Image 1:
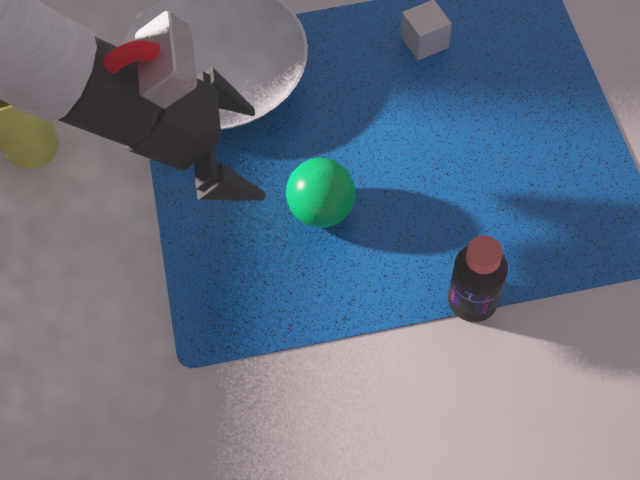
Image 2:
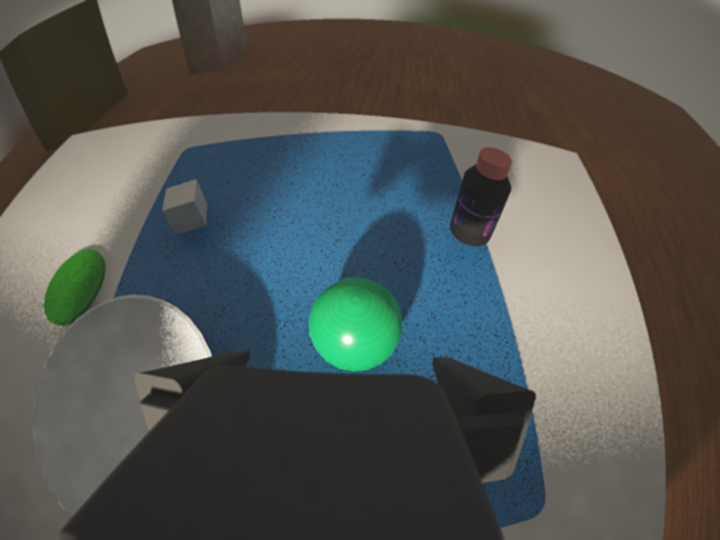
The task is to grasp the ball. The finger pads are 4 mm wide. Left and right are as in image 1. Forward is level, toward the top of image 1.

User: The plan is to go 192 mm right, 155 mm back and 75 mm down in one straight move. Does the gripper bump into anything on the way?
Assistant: Yes
